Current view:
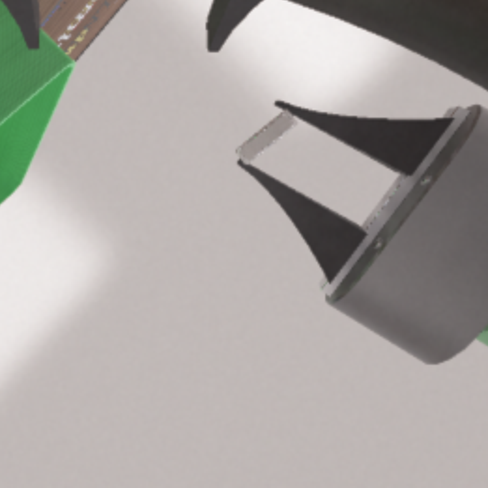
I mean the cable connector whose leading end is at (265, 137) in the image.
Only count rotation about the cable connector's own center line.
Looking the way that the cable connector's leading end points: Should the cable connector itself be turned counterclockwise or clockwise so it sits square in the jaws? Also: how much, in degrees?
clockwise, 19 degrees
